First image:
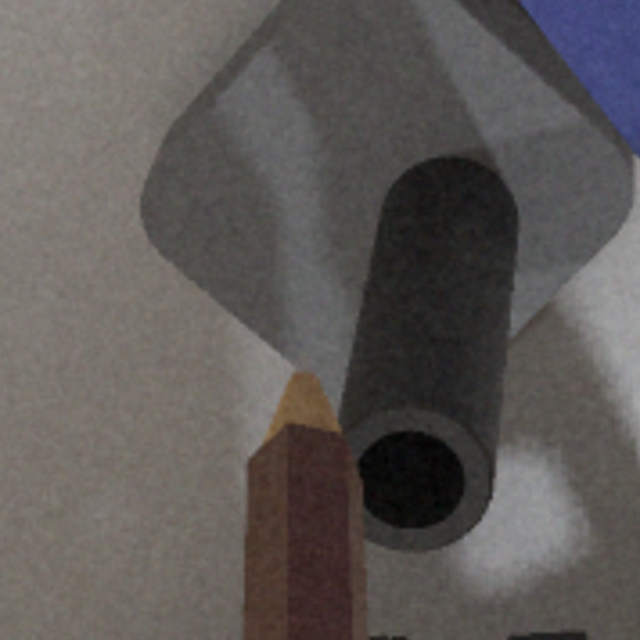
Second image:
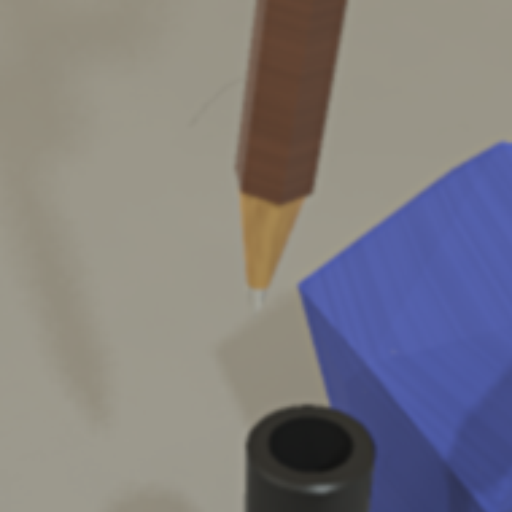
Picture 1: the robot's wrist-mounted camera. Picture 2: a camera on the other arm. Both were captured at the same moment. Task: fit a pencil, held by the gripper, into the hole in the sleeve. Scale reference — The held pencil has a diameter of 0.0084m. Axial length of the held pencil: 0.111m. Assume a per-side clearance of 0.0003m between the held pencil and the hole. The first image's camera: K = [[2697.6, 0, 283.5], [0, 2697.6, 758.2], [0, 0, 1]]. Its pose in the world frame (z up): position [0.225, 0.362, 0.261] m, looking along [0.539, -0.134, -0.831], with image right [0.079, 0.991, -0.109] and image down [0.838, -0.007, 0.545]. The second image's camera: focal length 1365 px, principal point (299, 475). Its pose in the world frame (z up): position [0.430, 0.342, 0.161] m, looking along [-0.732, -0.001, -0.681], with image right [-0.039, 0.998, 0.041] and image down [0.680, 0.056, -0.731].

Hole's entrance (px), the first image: (410, 480)
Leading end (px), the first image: (303, 360)
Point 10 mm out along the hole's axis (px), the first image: (401, 539)
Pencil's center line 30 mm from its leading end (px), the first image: (305, 567)
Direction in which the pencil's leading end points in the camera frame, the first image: [0.00, -0.58, 0.81]
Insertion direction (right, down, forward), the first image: [0.11, -0.54, 0.83]
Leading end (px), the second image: (253, 313)
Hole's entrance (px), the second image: (310, 444)
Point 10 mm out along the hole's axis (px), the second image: (315, 368)
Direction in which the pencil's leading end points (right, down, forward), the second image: [-0.14, 0.69, 0.71]
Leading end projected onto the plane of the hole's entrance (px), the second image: (252, 359)
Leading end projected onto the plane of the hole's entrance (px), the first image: (311, 326)

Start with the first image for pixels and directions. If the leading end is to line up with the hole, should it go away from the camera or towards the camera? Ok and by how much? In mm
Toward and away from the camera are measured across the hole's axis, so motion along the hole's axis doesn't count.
Away, 11.6 mm

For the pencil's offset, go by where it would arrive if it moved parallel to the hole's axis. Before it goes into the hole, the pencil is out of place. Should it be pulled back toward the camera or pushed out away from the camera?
Pushed out

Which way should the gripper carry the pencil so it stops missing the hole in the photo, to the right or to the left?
It should carry it to the right.

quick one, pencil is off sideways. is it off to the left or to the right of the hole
to the left

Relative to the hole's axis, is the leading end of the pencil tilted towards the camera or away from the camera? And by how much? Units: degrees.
Towards, 1°

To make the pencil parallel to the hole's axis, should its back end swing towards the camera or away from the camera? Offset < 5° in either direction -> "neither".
neither

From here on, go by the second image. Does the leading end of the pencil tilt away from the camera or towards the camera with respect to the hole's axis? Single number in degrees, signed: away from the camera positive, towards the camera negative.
3

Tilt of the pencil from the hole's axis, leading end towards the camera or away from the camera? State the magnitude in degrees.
Away, 3°

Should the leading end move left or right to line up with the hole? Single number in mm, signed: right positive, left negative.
6.6

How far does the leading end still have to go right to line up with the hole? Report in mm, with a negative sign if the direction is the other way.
6.6
